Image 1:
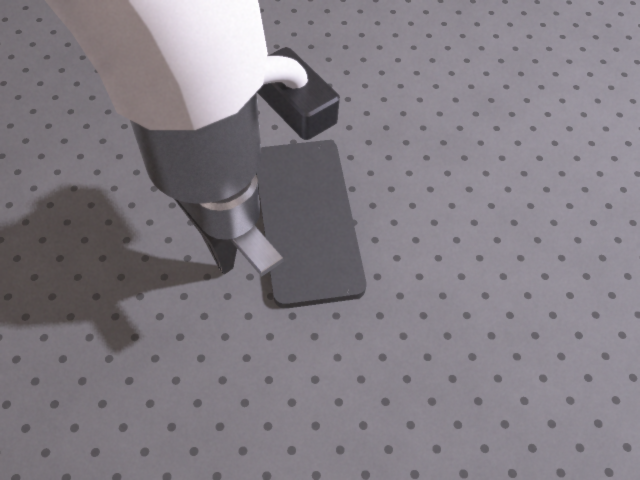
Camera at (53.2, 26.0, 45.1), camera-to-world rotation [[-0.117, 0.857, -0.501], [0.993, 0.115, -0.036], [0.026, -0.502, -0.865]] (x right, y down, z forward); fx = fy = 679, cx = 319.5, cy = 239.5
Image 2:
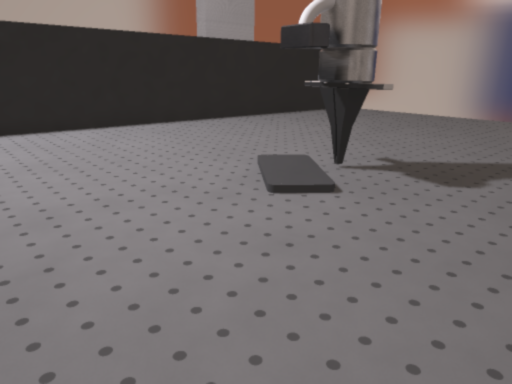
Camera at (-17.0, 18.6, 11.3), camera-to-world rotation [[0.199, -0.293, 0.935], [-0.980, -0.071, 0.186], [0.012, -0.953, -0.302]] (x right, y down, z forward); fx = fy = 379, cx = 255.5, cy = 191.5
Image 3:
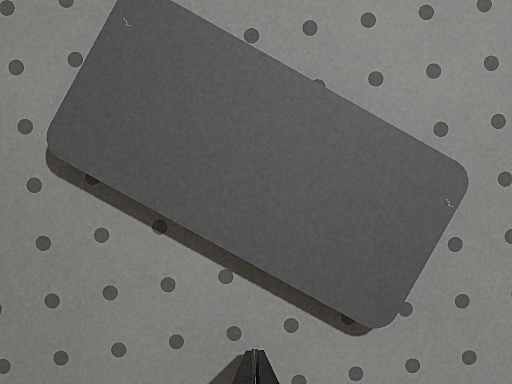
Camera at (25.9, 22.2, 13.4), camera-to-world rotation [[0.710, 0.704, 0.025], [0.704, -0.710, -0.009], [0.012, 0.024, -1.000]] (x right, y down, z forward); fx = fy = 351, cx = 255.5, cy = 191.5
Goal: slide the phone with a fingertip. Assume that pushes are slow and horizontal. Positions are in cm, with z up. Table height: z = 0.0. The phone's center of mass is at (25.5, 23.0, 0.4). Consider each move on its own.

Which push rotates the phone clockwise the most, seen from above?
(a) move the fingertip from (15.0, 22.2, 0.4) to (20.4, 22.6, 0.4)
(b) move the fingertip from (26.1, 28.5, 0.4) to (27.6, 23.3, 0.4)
(b)

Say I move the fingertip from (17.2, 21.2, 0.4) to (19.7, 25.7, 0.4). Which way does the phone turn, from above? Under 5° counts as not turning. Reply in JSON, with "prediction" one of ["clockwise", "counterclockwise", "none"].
{"prediction": "clockwise"}

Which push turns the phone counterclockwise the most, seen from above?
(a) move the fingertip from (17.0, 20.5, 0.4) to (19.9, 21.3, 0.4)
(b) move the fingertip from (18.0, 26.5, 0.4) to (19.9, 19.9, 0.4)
(b)

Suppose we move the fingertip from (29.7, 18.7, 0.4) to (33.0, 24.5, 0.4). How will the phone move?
It slides, and turns counterclockwise by about 20° (seen from above).

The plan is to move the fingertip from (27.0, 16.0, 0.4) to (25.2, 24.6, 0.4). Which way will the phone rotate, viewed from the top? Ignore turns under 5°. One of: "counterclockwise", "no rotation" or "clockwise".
no rotation
